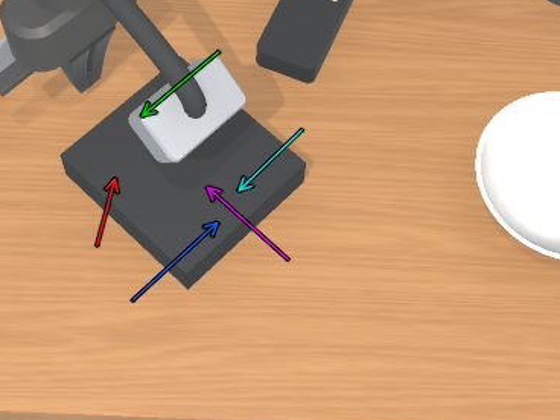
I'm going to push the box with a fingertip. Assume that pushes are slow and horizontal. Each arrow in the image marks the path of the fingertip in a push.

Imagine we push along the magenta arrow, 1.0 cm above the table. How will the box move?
It slides along with almost no turn.
